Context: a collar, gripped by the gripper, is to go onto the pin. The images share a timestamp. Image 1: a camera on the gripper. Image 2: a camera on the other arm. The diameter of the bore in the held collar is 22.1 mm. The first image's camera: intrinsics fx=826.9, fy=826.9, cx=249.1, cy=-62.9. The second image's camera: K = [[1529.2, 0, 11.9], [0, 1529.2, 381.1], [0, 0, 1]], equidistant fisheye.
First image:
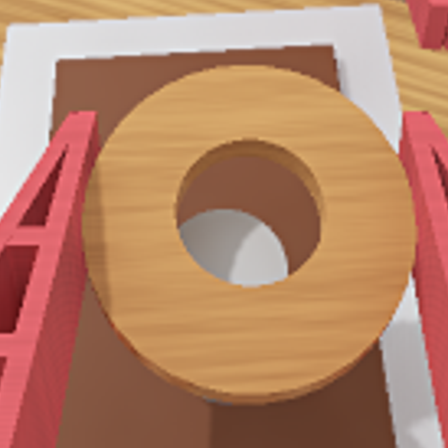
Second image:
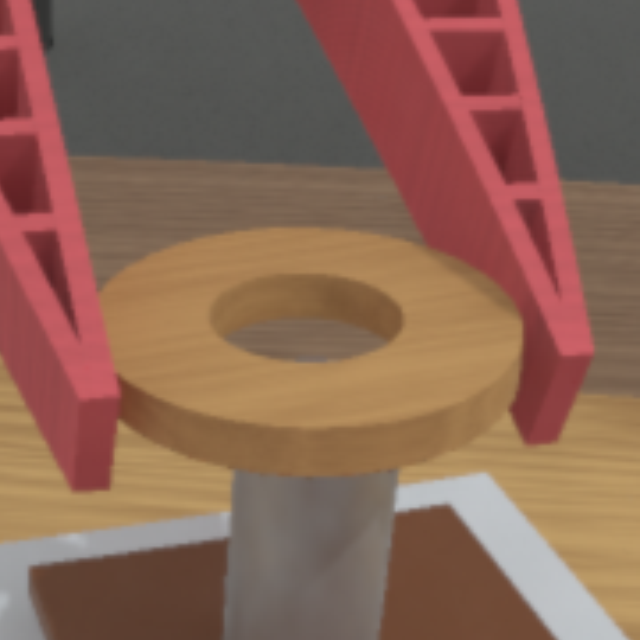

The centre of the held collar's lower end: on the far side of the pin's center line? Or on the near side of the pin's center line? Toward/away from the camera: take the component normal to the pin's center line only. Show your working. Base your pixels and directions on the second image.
The second image: leading end at (304, 361), pin at (321, 397)
The first image: leading end at (248, 223), pin at (222, 273)
Let g be the gap along the axis, d the offset away from the second image's camera, and s the offset to the right in the second image
s ≈ -2.3 mm
In the second image it looks 3.9 mm out along the axis: 0.88 g + 0.48 d = 3.9
In the first image it looks 6.6 mm out along the axis: 0.31 g - 0.86 d + 0.4 s = 6.6
Solving: g = 7.7 mm, d = -6.0 mm
So: near side
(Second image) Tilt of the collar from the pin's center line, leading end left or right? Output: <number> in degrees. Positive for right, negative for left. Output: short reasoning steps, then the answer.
Leading end at (304, 361)
10 mm back along its center line: (306, 282)
If it were straight, that would be at (310, 281)
The difference has a component of 3.3 px left
At about 8.98 px/mm, that's 3.3 / 8.98 = 0.4 mm
Its back end leans asin(0.4 / 10) = 2° that way, so its leading end points right
So: 2
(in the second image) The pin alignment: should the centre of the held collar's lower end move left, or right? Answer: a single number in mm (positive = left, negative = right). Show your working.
Leading end at (304, 361), pin at (321, 397)
Gap along the axis ≈ 7.6 mm
Pushed straight on, it lands at (300, 420)
Its miss has a component of 19.2 px left
Scale that way ≈ 8.44 px/mm
Offset = 19.2 / 8.44 = 2.3 mm
So: -2.3
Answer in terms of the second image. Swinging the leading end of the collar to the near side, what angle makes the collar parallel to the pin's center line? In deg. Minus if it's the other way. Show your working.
Leading end at (304, 361)
10 mm back along its center line: (306, 282)
If it were straight, that would be at (310, 281)
The difference has a component of 0.8 px to the near side
At about 3.72 px/mm, that's 0.8 / 3.72 = 0.2 mm
Its back end leans asin(0.2 / 10) = 1° that way, so its leading end points to the far side
So: 1
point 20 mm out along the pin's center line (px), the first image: (218, 225)
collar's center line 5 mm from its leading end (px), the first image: (250, 210)
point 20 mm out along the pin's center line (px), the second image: (332, 242)
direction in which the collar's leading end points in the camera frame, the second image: [0.07, 0.87, 0.48]
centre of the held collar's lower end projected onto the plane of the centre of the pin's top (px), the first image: (248, 241)
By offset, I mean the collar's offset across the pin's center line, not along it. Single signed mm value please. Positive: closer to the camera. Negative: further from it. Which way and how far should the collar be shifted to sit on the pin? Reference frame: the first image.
4.7
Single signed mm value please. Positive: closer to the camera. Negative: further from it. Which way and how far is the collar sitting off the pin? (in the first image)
-4.7
